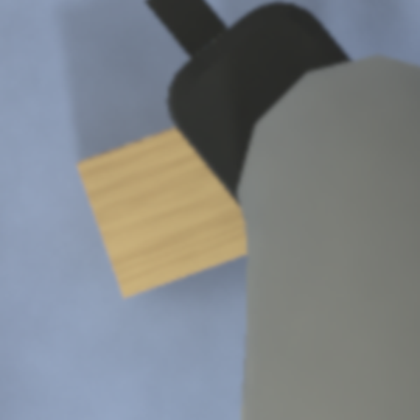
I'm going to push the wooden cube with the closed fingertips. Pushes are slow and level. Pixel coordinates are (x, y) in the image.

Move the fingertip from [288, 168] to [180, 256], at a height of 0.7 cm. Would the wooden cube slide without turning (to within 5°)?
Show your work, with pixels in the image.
In the image, it goes mostly left.
The center of mass is at [164, 203].
The push's line passes below the center of mass.
Pushing left, below the center of mass, turns it clockwise.
Answer: No.
